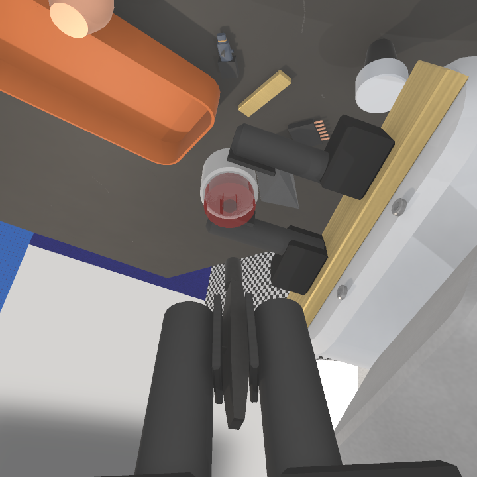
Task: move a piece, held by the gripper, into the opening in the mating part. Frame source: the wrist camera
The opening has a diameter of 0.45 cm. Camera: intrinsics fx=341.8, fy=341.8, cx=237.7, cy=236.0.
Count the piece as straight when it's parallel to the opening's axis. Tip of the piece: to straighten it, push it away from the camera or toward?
Toward
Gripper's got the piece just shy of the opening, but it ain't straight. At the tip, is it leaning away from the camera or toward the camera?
Away
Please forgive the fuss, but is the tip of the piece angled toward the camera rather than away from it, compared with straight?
No
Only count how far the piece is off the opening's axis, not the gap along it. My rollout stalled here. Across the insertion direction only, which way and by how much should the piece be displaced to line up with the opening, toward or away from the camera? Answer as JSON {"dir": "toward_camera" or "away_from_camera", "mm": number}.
{"dir": "toward_camera", "mm": 1.0}
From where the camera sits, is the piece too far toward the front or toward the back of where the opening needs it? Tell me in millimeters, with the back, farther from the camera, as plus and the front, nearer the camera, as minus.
+1.0 mm
